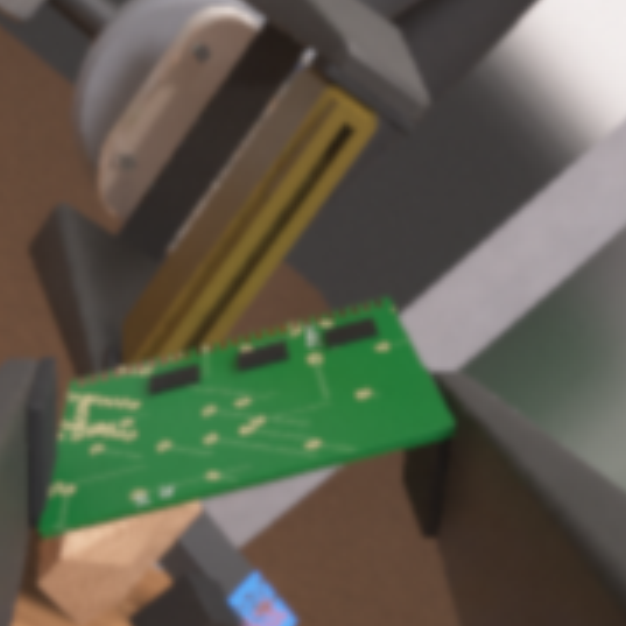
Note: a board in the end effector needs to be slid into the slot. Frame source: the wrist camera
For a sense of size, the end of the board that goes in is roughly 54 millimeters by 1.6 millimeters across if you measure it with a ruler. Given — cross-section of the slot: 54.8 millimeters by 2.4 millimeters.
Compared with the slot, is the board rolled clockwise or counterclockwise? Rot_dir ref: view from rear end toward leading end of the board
clockwise
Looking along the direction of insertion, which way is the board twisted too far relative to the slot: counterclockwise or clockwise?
clockwise
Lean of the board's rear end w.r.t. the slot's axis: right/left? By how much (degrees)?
left, 2°
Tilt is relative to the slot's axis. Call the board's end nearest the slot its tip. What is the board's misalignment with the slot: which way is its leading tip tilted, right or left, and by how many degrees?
Right, 2 degrees
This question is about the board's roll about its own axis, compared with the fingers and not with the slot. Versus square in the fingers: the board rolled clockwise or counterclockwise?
counterclockwise
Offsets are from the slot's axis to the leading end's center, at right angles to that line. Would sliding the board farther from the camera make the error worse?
Yes
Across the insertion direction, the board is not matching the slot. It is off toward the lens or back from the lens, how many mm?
Back from the lens, 11.8 mm.
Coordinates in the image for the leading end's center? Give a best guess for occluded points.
(229, 343)
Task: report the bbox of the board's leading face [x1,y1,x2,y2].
[75, 297, 386, 388]
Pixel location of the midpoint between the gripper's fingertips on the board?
(233, 419)
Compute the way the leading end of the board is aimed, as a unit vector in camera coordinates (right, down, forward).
[0.05, -0.35, 0.93]
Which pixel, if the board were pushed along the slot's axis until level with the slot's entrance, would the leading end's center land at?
(229, 341)
